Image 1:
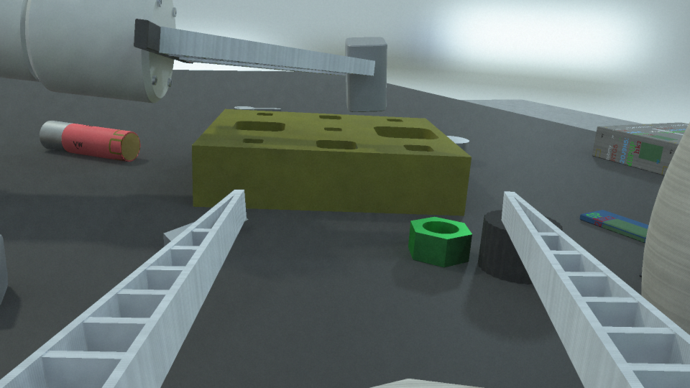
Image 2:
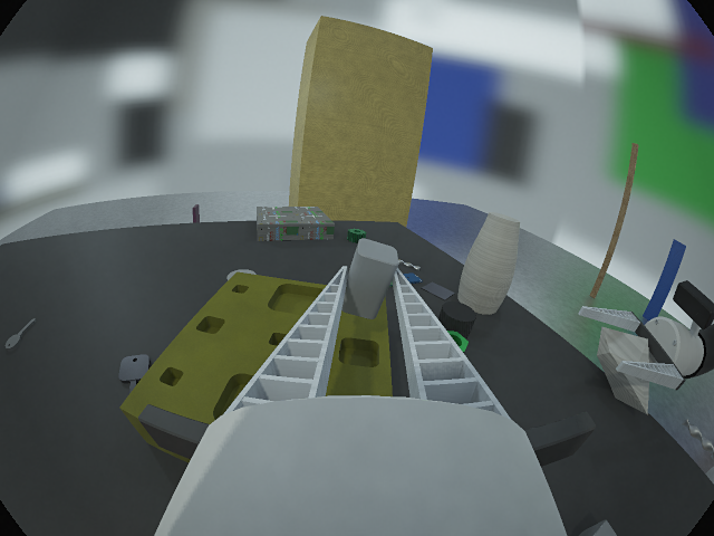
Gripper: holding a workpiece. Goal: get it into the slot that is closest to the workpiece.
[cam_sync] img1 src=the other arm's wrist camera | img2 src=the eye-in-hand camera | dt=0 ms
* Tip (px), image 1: (365, 106)
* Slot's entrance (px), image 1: (336, 144)
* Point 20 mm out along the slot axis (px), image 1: (338, 109)
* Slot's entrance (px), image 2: (359, 351)
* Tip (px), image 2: (358, 304)
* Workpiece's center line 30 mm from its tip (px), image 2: (374, 261)
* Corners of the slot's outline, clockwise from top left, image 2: (341, 336), (379, 341), (379, 368), (337, 363)
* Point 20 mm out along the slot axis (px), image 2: (364, 324)
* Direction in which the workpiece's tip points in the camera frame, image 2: [-0.28, 0.83, 0.48]
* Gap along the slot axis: 22 mm
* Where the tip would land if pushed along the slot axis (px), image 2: (354, 334)
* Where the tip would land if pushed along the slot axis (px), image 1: (363, 144)
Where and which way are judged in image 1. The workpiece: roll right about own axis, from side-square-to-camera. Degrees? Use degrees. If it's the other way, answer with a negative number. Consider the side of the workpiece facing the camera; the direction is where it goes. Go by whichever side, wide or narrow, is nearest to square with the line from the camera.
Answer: 5
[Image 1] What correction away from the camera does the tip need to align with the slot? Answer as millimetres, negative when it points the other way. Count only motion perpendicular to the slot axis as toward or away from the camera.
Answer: -5
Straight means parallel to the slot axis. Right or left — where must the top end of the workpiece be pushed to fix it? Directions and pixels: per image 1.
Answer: It must be pushed to the right.
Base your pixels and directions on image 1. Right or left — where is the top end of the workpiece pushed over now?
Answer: It is pushed over to the left.
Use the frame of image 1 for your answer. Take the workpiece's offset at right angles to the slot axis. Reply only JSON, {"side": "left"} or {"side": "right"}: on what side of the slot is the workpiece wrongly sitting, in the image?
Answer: {"side": "right"}
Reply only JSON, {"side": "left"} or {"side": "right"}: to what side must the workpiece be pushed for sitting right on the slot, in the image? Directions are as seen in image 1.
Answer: {"side": "left"}
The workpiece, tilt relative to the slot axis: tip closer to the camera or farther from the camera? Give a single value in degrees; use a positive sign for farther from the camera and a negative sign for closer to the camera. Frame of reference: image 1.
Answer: 10
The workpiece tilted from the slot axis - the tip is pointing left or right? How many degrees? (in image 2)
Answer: Left, 10 deg
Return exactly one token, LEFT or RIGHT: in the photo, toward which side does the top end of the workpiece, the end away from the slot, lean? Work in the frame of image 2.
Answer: RIGHT
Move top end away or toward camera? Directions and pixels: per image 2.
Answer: away
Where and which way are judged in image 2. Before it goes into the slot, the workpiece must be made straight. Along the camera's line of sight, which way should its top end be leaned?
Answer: Away from the camera
